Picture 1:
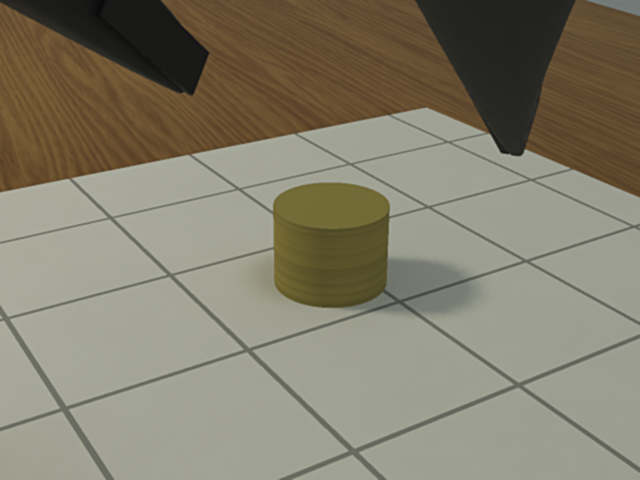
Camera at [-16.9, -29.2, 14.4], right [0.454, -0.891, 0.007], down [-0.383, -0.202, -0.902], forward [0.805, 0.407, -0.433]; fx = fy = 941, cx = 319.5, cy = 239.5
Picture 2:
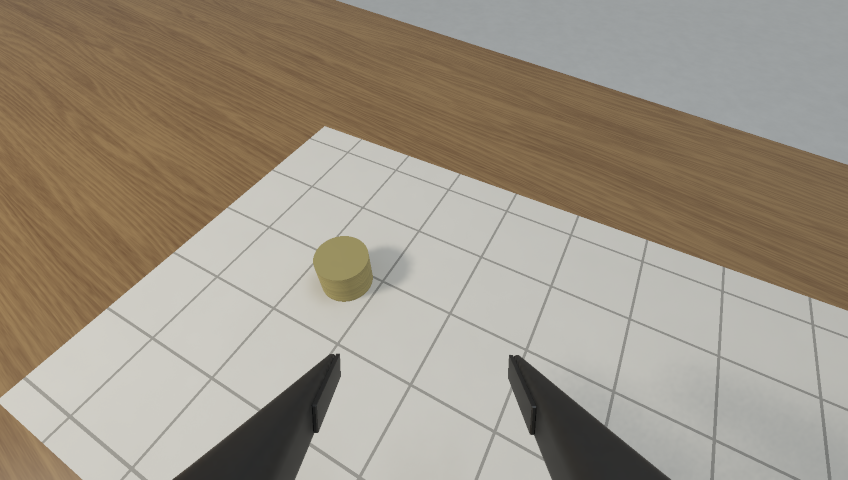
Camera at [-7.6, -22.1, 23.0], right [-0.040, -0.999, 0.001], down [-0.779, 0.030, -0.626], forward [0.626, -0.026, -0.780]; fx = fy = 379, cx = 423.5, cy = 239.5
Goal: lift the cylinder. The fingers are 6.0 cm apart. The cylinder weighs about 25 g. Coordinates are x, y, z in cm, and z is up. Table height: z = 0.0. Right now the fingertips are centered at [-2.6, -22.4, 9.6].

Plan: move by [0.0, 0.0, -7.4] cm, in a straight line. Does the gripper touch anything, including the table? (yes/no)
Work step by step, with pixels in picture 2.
Path of the gripper's tip: [424, 365] to [424, 418]
Height above the table: 9.6 cm to 2.2 cm
Nothing is in the way.
Answer: no

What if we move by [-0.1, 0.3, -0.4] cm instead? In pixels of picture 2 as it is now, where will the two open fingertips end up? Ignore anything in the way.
[334, 371] and [498, 372]

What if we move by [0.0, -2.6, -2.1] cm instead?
[414, 381] and [563, 382]

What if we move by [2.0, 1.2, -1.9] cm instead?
[323, 336] and [463, 337]

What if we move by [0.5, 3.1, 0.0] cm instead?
[258, 353] and [422, 354]

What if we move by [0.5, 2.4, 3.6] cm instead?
[237, 303] and [444, 304]

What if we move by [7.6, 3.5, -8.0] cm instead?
[319, 297] and [412, 297]

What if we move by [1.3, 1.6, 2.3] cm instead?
[285, 301] and [466, 302]

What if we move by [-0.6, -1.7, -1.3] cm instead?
[390, 391] and [550, 392]
